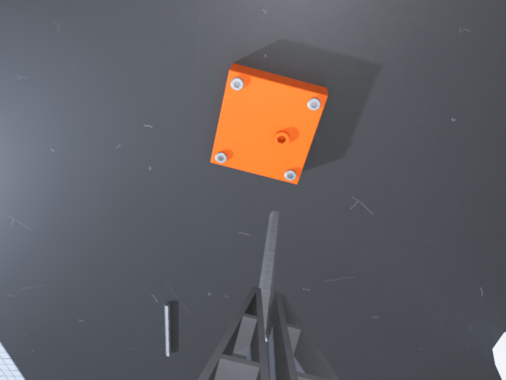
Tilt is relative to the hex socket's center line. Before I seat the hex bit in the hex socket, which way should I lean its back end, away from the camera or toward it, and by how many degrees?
Away from the camera, by 2 degrees.
